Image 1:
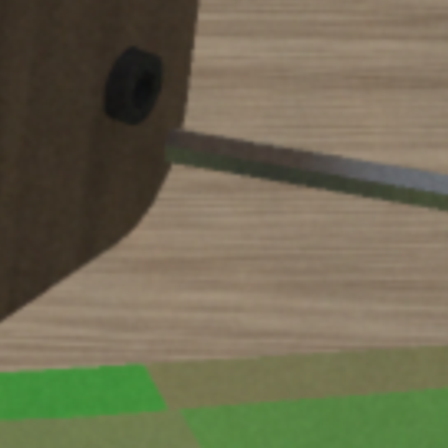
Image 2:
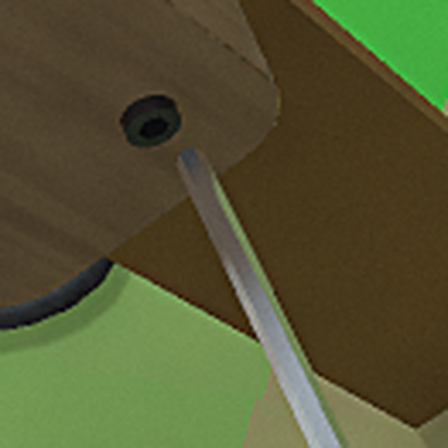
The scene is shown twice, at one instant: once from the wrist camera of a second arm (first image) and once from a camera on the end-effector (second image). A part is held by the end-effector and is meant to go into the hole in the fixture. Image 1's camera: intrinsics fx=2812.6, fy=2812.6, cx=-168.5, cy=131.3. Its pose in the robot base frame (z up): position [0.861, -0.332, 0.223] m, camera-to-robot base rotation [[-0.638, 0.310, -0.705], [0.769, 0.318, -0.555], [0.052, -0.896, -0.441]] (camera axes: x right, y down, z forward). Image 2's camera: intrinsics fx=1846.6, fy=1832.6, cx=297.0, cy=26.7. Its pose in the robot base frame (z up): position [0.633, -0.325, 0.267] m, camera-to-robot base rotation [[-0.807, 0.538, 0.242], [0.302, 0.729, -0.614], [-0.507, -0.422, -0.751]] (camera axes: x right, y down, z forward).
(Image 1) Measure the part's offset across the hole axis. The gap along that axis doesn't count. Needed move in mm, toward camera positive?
3 mm
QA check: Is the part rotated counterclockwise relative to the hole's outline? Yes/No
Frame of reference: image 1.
Yes
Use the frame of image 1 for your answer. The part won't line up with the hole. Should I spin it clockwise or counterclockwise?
Spin it 10° clockwise.
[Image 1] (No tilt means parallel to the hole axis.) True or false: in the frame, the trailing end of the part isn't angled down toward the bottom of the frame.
True
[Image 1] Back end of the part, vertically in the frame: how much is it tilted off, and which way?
9°, up
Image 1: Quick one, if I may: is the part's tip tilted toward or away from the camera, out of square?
Toward
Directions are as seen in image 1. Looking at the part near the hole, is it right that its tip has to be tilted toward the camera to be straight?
No
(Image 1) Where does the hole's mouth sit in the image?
(143, 89)
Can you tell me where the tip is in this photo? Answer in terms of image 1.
(169, 144)
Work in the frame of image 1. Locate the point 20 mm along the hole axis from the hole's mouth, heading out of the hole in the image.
(379, 171)
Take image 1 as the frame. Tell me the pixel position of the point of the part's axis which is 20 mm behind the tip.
(418, 187)
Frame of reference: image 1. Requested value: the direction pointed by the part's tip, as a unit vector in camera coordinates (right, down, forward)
[-0.85, -0.15, 0.50]
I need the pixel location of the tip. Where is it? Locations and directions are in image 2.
(189, 157)
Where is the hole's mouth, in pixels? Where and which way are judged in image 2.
(153, 128)
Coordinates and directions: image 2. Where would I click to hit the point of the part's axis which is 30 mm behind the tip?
(294, 374)
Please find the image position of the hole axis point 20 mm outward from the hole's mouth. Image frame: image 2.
(217, 287)
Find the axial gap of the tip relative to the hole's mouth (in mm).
2 mm
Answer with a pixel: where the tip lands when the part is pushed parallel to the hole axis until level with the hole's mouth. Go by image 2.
(182, 139)
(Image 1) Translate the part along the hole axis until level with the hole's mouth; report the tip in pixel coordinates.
(142, 135)
